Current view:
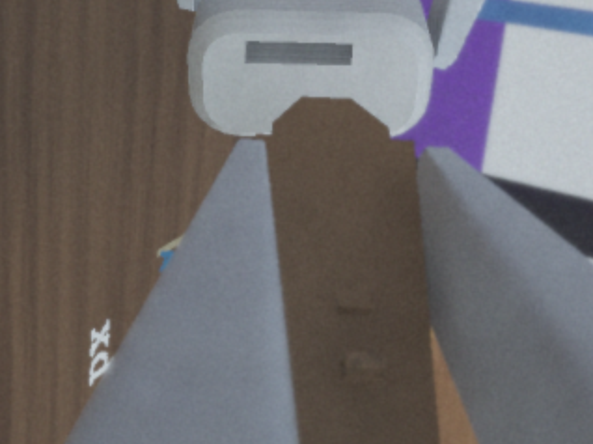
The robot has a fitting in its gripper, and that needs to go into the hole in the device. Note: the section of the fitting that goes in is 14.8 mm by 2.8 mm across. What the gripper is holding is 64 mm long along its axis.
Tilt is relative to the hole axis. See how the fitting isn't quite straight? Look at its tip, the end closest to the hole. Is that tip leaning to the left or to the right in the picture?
Left
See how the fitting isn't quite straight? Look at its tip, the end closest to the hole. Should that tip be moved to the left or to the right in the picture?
Right
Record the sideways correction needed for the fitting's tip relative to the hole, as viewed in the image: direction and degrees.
Right, 3°
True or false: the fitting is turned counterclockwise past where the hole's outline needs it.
False
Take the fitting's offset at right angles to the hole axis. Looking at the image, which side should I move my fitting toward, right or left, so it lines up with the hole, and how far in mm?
Left, 4 mm
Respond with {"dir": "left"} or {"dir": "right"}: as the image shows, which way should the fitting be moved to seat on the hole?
{"dir": "left"}
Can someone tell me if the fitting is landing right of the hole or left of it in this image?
It's landing right of it.
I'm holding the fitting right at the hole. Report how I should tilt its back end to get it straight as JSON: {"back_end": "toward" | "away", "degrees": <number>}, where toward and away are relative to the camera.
{"back_end": "toward", "degrees": 8}
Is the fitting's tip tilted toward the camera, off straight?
Yes.
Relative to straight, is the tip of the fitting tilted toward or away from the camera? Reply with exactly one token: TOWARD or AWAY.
TOWARD
